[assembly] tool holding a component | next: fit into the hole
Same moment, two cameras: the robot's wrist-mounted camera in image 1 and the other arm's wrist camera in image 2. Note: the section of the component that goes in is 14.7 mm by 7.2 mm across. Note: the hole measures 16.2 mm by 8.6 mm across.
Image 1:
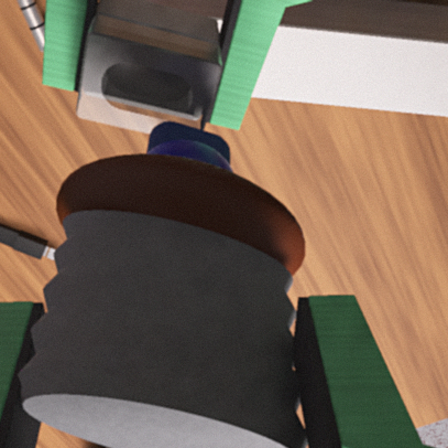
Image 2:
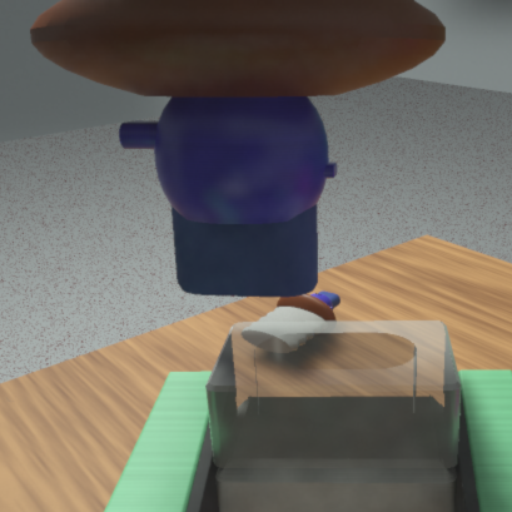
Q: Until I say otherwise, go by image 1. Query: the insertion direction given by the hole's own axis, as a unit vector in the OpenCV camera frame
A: [0.03, -0.66, 0.75]
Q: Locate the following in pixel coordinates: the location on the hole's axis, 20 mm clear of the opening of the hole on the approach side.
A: [139, 147]
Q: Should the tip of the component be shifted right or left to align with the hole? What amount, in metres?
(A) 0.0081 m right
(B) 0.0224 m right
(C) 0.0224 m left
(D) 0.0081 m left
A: D
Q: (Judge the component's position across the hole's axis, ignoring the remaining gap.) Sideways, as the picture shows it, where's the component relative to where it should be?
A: Too far right
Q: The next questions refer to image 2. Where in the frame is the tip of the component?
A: [248, 287]
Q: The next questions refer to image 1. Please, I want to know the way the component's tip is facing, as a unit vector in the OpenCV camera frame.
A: [0.07, -0.71, 0.70]
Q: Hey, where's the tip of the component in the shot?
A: [189, 144]
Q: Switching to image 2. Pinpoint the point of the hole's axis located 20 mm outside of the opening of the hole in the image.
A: [329, 143]
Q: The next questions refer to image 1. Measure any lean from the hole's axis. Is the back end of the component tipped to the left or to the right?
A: left
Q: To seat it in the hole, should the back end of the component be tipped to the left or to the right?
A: right
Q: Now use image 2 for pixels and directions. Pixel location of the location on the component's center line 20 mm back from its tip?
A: [238, 83]
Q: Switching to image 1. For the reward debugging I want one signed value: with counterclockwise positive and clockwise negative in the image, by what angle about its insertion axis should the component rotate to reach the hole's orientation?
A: 4°
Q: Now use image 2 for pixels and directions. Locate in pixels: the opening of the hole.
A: [335, 350]
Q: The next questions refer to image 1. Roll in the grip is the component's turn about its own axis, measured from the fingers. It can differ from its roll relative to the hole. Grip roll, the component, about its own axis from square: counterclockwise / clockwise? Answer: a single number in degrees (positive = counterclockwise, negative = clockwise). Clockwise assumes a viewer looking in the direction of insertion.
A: -19
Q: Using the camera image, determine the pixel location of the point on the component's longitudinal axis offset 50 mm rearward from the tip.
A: [171, 366]
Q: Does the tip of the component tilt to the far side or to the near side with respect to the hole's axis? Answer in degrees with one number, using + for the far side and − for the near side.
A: -4
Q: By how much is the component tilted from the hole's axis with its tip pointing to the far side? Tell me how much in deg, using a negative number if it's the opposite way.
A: -4
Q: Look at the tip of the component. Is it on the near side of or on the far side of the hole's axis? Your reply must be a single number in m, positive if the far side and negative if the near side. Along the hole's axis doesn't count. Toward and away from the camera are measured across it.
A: 0.0068
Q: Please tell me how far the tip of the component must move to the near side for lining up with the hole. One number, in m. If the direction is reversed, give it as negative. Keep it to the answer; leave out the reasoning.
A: 0.0068
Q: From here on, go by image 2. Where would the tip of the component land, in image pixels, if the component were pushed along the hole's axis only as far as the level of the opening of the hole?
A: [251, 329]
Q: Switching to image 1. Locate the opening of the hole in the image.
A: [146, 92]
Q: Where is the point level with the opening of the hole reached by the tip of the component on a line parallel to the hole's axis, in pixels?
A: [190, 131]
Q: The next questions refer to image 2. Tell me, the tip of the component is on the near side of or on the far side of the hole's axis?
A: far side
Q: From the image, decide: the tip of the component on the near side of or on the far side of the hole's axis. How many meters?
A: far side, 0.0064 m
